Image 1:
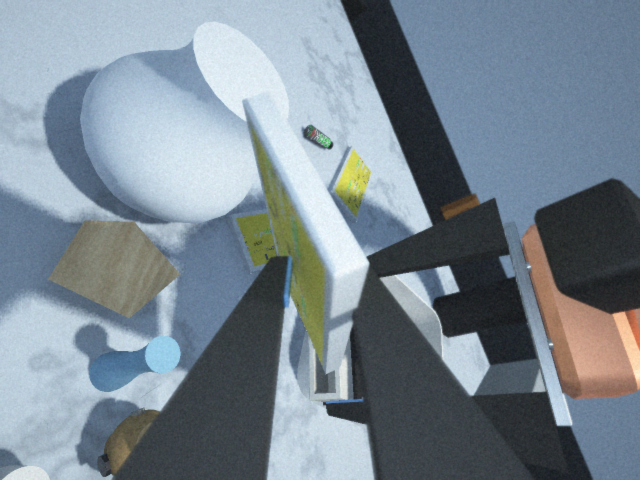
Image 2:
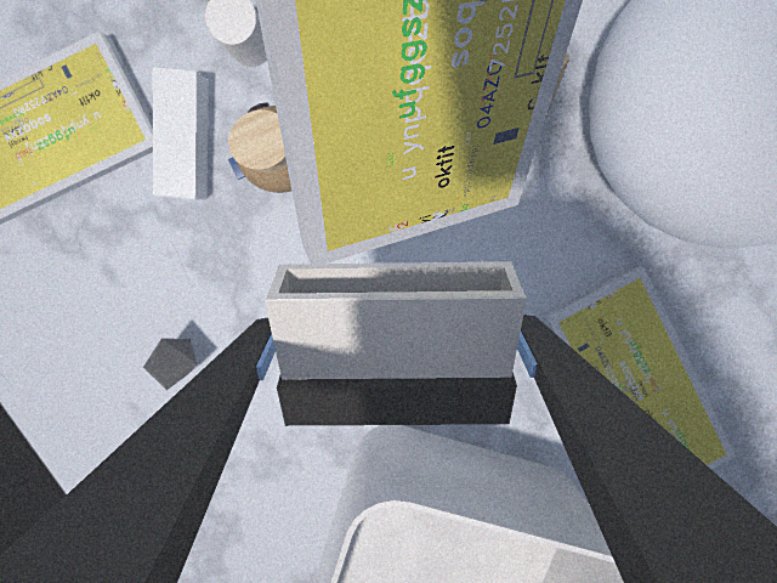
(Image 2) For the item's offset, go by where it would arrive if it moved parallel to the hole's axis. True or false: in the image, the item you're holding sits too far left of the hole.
False

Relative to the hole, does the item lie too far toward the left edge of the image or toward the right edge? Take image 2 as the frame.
It lies too far toward the right edge.

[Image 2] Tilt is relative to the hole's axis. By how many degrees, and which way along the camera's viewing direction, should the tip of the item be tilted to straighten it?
17° toward the camera

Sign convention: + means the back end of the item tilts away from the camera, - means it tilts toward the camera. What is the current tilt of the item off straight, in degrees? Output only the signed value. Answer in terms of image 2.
-17

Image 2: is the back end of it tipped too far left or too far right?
right

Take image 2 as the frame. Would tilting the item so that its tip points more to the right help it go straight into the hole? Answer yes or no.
yes

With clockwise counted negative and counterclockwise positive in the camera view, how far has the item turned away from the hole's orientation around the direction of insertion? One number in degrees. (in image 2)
+24°

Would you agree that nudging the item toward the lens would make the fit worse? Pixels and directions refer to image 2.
No

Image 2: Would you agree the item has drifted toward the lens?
No

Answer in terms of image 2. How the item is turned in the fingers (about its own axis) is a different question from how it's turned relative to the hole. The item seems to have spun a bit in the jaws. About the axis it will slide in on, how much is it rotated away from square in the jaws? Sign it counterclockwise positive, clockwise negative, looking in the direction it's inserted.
24°

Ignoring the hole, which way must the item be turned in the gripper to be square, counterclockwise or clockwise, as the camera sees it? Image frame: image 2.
It must be turned clockwise in the gripper.

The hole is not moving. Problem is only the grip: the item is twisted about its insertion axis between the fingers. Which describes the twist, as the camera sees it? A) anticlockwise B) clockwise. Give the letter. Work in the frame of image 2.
A
